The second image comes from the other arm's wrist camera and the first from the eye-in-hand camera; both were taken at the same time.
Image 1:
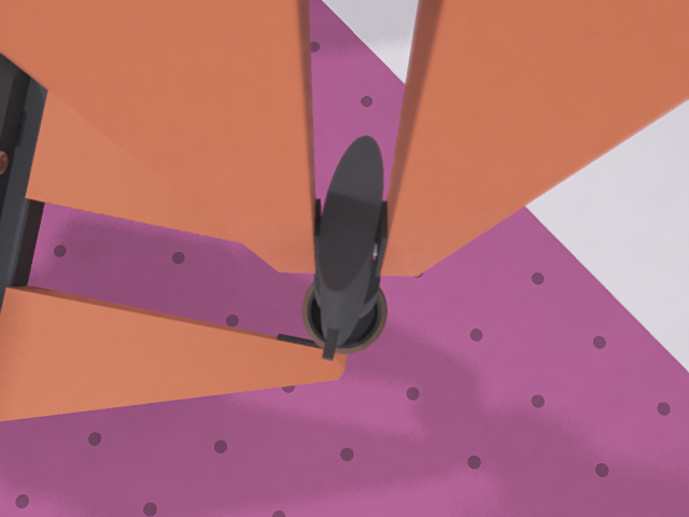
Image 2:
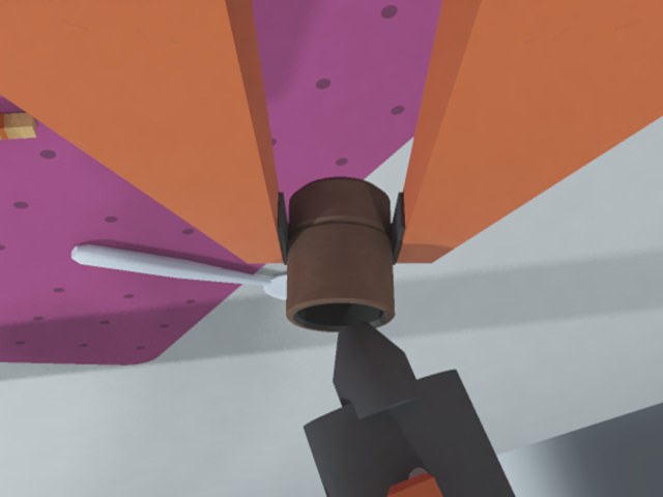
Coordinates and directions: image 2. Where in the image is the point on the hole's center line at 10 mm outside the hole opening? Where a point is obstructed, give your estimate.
(340, 374)

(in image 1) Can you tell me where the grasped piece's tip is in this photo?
(345, 301)

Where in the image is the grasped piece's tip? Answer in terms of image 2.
(353, 329)

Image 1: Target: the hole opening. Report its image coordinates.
(344, 311)

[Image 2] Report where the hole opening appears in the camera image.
(340, 318)

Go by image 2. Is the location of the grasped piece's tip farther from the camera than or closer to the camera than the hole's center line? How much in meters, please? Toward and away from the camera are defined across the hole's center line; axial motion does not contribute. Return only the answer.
0.0002 m closer

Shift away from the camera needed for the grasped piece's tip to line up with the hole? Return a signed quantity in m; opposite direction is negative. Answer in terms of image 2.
0.0002

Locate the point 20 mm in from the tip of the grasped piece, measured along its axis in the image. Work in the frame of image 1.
(347, 269)

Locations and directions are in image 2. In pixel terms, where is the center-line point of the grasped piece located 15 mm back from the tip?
(386, 409)

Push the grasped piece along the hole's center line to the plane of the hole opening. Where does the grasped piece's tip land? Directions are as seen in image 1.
(345, 300)

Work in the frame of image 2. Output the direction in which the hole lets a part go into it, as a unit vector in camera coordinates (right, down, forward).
[0.00, -0.92, 0.39]

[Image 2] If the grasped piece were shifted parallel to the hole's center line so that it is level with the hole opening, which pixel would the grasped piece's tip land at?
(353, 317)

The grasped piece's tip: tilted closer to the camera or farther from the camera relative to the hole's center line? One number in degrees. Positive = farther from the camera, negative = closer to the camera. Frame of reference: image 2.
4

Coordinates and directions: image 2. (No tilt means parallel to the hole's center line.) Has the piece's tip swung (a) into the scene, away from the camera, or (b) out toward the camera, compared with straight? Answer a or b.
a

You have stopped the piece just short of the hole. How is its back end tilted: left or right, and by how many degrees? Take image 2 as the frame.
Right, 20°

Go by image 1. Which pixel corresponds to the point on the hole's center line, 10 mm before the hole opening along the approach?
(345, 314)

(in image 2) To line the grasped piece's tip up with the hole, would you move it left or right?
left

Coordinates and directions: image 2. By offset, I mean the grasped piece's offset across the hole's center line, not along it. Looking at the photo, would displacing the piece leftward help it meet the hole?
Yes
